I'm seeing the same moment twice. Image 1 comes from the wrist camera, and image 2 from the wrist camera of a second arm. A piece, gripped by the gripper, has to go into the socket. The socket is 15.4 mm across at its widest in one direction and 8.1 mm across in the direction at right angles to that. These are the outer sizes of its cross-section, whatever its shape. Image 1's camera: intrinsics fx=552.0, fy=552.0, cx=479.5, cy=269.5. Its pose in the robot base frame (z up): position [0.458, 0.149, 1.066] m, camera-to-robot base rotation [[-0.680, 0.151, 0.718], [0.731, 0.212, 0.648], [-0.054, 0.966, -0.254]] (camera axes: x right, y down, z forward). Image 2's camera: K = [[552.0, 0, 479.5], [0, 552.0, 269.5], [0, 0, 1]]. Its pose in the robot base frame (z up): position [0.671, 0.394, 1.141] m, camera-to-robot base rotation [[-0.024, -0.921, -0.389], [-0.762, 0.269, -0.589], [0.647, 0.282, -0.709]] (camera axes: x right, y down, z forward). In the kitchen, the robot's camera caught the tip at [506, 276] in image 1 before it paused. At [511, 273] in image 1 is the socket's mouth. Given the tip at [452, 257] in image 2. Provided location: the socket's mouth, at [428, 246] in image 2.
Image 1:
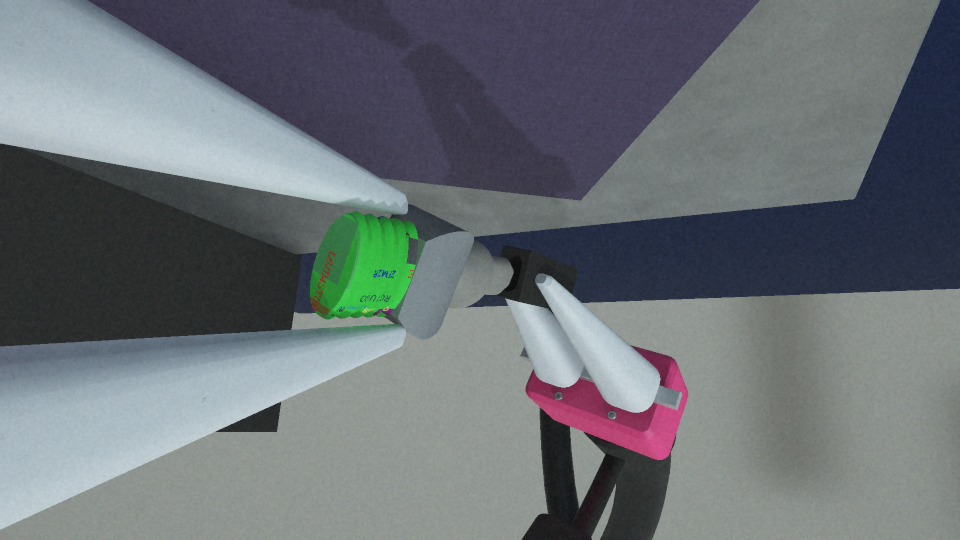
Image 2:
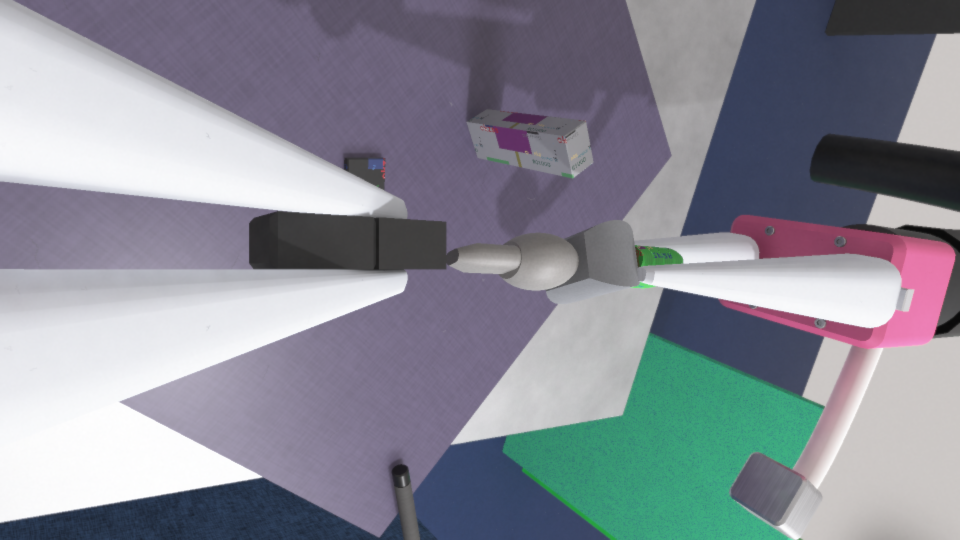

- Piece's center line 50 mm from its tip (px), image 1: [429, 271]
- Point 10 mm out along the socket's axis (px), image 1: [498, 269]
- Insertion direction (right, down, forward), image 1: [0.54, 0.15, 0.83]
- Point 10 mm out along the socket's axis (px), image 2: [455, 247]
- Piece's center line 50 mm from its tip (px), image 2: [576, 264]
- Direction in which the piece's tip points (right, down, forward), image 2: [-0.86, -0.04, -0.51]
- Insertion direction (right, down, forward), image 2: [-0.80, 0.00, -0.60]
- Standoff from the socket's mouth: 0.0076 m
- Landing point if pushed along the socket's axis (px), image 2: [431, 256]
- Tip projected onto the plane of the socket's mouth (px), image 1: [516, 279]

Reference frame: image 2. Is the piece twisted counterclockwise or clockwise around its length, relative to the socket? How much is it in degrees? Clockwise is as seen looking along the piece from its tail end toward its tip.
Clockwise, 12°

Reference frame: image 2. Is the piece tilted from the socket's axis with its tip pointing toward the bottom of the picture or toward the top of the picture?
Up

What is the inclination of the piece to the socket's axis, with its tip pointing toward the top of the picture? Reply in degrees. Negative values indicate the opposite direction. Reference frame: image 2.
+2

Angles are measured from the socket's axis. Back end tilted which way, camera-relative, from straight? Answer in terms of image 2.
Toward the camera.

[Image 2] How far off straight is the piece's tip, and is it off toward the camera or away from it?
6°, away from the camera

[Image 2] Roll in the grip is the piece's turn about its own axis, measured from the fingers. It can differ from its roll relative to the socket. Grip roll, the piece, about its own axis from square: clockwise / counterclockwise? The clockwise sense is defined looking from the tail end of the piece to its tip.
Clockwise

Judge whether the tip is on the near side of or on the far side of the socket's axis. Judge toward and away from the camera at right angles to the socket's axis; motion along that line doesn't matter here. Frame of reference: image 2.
Near side

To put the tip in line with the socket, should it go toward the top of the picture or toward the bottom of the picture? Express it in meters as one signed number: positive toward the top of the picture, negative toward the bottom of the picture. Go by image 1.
+0.0019
